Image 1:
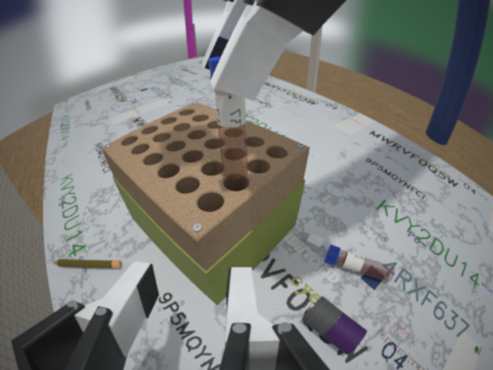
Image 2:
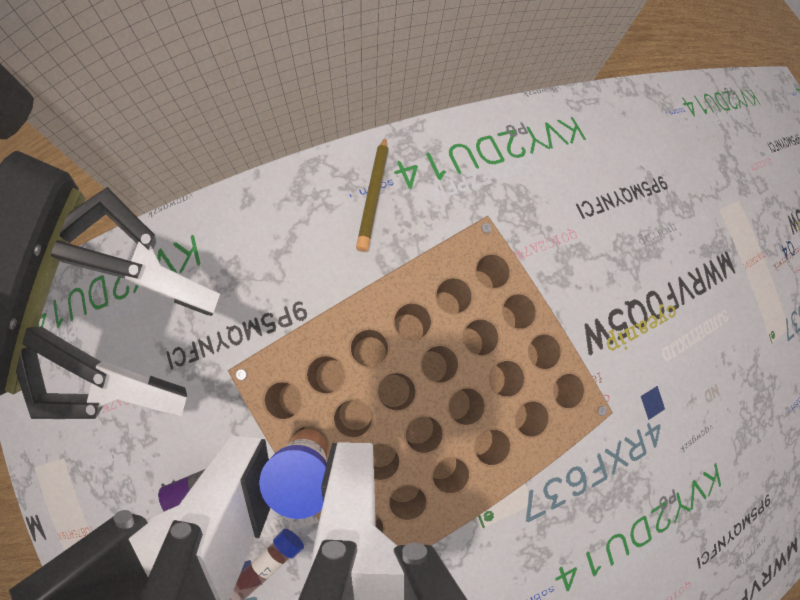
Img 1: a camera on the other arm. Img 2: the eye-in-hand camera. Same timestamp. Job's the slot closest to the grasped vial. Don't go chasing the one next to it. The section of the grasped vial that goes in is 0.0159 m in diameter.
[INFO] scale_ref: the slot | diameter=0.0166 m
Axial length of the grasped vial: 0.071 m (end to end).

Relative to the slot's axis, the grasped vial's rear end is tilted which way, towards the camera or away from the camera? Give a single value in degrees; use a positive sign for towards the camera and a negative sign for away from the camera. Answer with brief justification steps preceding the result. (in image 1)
If it were straight, the grasped vial would be seen about 50° from end-on
It's seen about 56° from end-on
Its rear end leans 56 - 50 = 6° away from the camera, so its tip points towards the camera
Answer: -6

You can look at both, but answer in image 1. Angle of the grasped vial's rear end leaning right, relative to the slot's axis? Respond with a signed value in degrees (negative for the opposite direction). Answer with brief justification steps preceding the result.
Tip at (235, 173)
50 mm back along its center line: (230, 96)
If it were straight, that would be at (232, 99)
The difference has a component of 2.1 px left
At about 1.9 px/mm, that's 2.1 / 1.9 = 1.1 mm
Its rear end leans asin(1.1 / 50) = 1° that way, so its tip points right
Answer: -1

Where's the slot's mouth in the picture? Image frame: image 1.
(236, 181)

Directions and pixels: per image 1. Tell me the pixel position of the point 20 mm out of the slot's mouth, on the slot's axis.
(235, 156)

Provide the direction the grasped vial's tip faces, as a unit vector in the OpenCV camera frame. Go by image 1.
[0.03, 0.80, 0.61]

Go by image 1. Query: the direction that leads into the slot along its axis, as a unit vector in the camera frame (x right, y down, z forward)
[0.01, 0.74, 0.68]

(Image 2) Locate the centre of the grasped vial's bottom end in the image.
(308, 447)

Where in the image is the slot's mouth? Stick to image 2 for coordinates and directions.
(308, 444)

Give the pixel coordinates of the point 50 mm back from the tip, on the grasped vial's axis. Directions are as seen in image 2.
(300, 469)

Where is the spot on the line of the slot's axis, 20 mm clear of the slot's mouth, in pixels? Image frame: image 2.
(301, 451)

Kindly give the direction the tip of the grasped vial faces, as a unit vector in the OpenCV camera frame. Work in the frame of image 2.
[-0.16, 0.20, 0.97]

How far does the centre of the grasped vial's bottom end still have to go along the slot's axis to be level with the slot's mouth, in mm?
6.5 mm

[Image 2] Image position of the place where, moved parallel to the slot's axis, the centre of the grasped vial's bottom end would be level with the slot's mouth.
(310, 445)

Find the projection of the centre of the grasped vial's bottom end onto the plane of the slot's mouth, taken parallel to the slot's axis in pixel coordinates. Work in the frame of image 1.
(235, 180)
